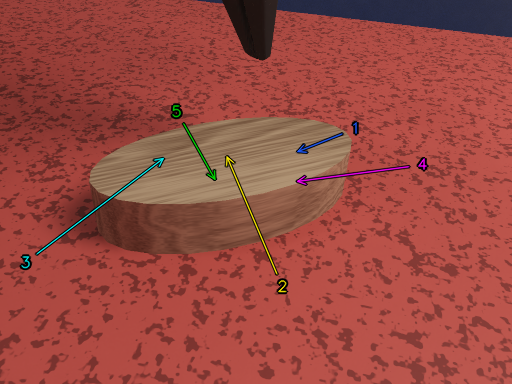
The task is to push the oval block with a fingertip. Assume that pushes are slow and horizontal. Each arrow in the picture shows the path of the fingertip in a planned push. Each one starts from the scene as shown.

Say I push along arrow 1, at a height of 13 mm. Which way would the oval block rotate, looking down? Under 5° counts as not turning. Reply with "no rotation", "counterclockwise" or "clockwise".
no rotation

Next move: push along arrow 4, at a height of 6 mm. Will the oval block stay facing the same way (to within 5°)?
Yes

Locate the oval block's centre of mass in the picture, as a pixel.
[230, 177]
